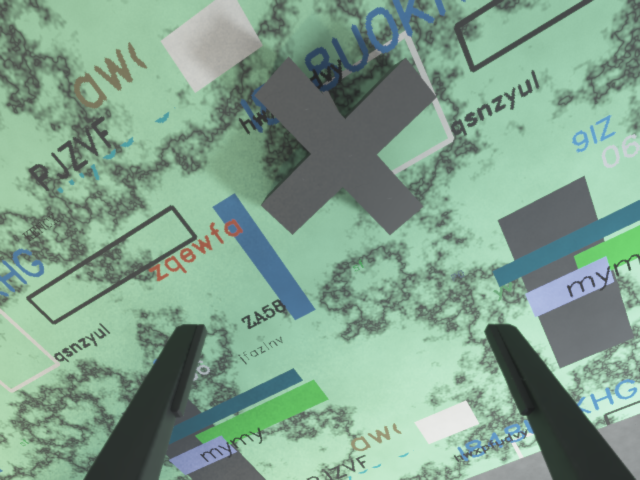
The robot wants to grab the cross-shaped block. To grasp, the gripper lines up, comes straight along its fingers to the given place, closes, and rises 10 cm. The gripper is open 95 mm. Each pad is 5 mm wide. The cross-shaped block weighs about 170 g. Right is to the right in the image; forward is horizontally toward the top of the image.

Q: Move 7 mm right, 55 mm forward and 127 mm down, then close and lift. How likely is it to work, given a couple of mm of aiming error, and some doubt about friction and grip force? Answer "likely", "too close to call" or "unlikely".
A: likely
